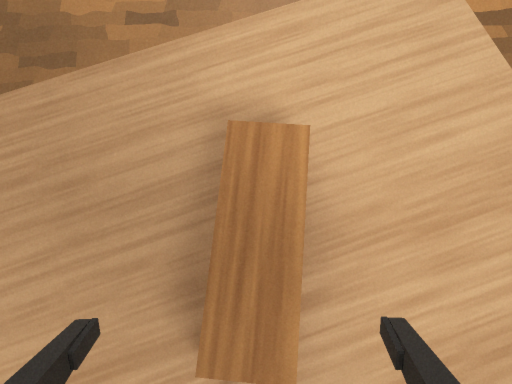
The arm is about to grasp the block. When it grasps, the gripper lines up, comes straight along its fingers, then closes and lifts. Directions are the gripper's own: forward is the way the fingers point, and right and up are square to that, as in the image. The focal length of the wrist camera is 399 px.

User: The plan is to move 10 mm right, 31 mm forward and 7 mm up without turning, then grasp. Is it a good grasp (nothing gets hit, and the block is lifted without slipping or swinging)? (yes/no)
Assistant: yes

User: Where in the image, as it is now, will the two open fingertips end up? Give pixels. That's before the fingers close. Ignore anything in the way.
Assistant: (161, 256) and (387, 253)

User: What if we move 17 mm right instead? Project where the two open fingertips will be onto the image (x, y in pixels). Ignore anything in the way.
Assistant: (156, 325) and (439, 324)

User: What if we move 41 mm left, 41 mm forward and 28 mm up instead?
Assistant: (26, 195) and (240, 191)

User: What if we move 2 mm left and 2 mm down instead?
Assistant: (95, 332) and (373, 331)

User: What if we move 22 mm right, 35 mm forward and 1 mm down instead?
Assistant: (197, 271) and (414, 269)
